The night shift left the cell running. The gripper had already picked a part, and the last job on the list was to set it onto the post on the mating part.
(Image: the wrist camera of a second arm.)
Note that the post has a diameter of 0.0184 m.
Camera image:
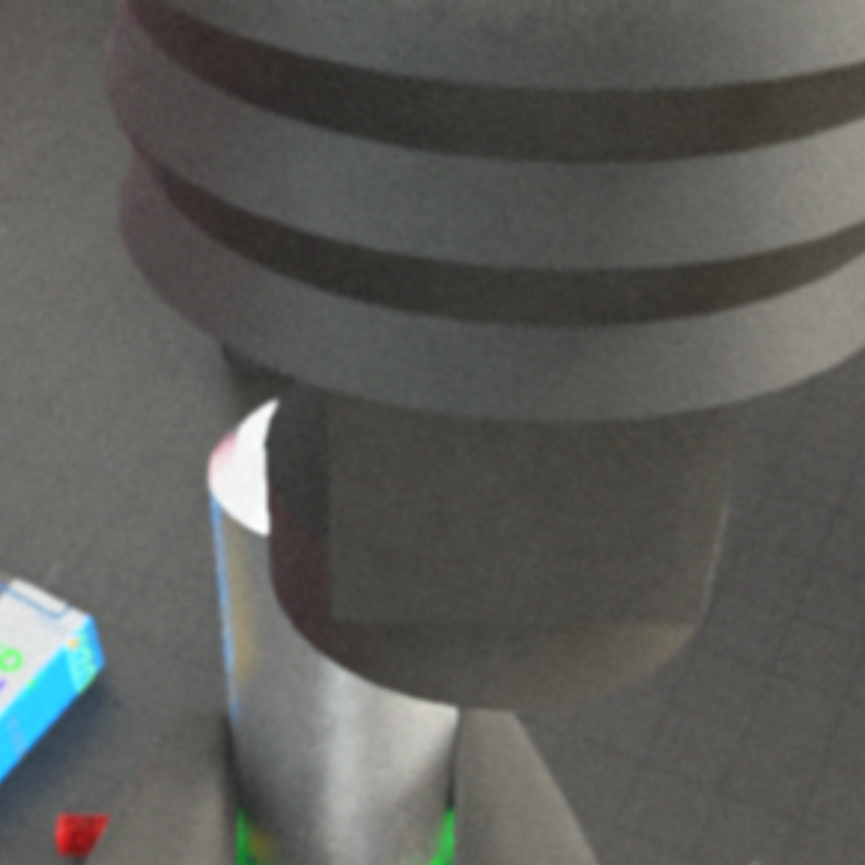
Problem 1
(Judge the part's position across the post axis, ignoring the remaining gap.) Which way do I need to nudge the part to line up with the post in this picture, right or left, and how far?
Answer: Left, 10.0 mm
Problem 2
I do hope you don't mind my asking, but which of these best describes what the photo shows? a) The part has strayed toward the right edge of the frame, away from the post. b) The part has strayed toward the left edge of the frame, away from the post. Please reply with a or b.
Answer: a
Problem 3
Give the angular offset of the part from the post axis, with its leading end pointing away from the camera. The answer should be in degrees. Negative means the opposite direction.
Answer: 1
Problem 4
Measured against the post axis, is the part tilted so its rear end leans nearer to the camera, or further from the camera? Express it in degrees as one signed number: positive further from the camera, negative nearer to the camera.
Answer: -1
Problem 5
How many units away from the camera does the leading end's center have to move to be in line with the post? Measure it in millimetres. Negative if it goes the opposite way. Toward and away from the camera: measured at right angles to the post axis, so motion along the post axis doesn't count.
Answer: 13.7
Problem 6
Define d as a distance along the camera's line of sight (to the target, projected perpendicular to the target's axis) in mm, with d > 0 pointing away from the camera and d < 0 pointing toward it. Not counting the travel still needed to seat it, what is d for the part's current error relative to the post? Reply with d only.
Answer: -13.7
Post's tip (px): (338, 443)
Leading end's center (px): (487, 560)
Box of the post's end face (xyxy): [236, 389, 440, 503]
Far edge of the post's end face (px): (343, 388)
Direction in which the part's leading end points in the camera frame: [-0.01, 0.69, 0.73]
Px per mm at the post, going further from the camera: 8.0
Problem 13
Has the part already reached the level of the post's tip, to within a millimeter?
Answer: Yes
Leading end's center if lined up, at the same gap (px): (338, 437)
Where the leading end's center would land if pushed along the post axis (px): (487, 567)
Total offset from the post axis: 17.0 mm
